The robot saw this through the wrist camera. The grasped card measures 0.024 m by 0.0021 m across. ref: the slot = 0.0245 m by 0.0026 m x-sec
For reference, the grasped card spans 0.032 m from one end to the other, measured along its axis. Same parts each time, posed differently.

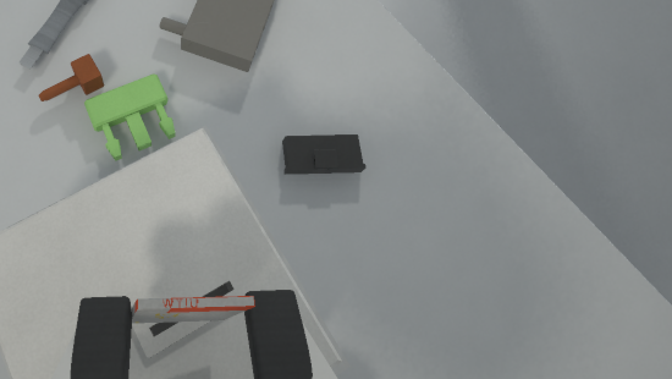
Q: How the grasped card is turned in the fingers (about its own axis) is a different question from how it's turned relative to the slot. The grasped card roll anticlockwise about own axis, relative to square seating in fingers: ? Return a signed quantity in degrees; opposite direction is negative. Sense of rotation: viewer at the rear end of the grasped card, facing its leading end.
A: 0
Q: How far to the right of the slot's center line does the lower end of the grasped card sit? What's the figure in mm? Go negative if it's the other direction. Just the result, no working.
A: -4.4
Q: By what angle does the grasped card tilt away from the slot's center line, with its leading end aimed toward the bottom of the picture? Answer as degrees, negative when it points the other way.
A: 4
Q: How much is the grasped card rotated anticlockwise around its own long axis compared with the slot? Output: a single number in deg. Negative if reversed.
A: -26

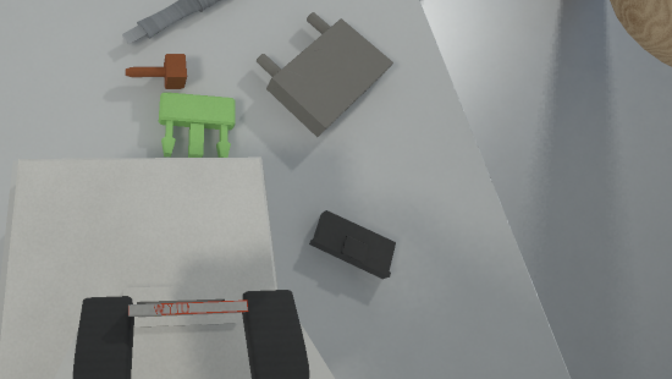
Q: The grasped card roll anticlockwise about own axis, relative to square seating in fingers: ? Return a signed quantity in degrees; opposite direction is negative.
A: 0
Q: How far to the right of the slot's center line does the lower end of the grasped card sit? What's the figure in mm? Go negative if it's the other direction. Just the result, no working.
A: 0.4
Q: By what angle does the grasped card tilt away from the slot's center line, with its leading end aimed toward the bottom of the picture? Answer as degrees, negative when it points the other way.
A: -3
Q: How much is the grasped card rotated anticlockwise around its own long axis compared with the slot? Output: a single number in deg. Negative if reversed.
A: 0

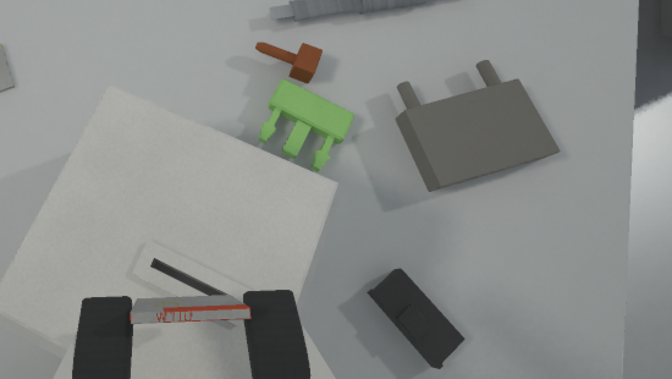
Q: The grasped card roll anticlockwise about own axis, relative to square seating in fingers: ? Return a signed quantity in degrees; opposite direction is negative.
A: 0
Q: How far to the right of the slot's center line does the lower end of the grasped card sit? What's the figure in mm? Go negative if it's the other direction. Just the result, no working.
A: -2.3
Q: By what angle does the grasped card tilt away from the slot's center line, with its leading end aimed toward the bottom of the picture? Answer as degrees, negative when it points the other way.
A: -5
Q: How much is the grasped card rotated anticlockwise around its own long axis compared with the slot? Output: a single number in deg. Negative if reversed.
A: 27

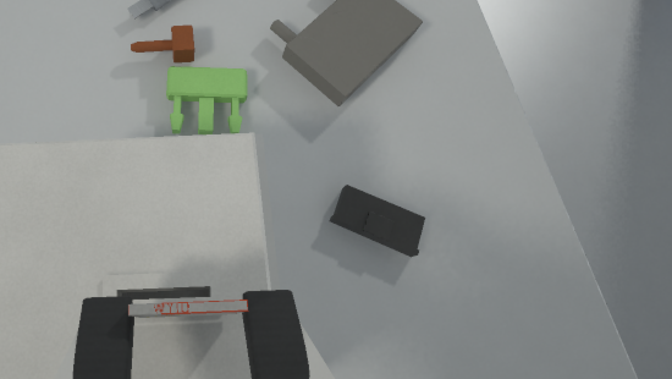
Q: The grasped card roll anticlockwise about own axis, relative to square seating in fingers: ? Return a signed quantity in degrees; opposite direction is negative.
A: 0
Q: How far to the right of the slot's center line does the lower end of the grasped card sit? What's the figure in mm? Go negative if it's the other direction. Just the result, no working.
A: 6.3
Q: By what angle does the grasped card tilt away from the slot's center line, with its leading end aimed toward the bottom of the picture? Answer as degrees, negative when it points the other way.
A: 0
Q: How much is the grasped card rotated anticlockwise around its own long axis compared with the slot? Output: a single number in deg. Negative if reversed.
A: 0

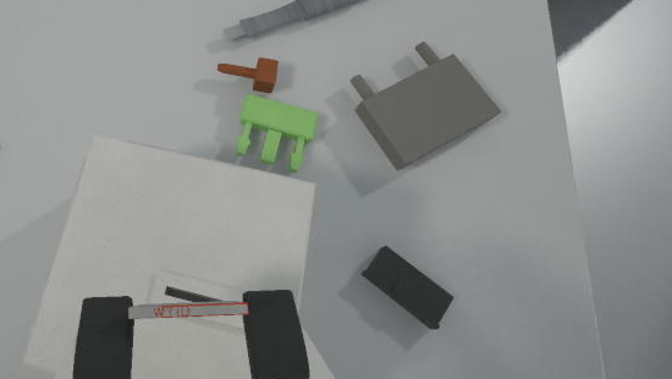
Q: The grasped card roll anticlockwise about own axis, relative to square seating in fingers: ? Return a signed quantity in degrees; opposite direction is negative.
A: 0
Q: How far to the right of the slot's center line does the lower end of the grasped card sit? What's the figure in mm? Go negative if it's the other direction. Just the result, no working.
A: -5.2
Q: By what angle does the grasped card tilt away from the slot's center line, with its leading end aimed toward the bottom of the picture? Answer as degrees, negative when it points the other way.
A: -3
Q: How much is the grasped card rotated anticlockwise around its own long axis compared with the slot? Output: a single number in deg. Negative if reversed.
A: 16

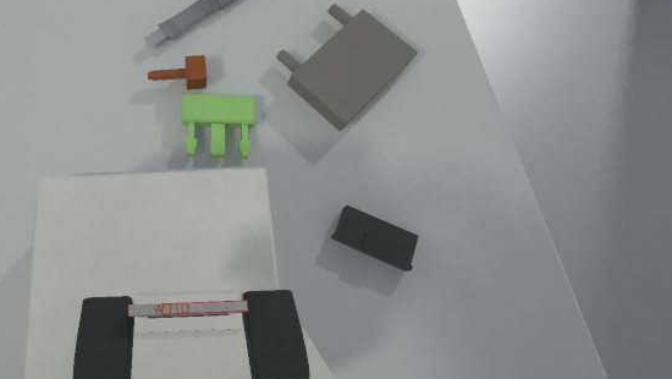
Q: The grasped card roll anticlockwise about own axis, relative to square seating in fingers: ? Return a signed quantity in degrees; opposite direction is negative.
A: 0
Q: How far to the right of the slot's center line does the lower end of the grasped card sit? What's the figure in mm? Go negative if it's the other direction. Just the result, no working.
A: 0.0
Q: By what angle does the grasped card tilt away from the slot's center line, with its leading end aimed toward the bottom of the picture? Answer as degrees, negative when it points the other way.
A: 0
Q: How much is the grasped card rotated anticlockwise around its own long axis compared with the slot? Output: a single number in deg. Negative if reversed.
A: 0

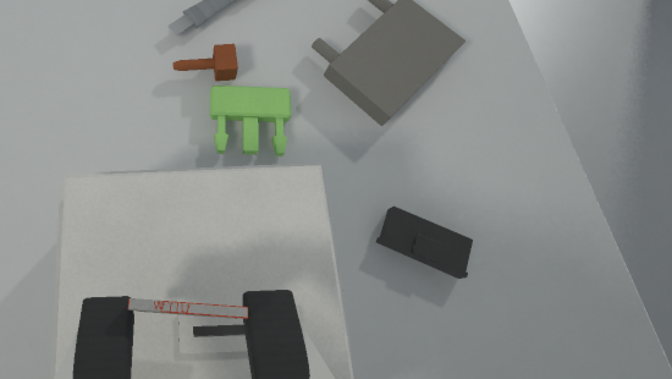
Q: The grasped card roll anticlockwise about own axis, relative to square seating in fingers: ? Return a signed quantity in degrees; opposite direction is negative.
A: -6
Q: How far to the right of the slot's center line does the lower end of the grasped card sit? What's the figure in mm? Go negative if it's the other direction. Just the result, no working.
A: -13.5
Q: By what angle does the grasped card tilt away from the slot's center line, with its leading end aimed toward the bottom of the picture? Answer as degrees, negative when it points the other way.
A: 0
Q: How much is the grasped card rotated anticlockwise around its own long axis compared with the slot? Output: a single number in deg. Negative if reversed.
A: -6
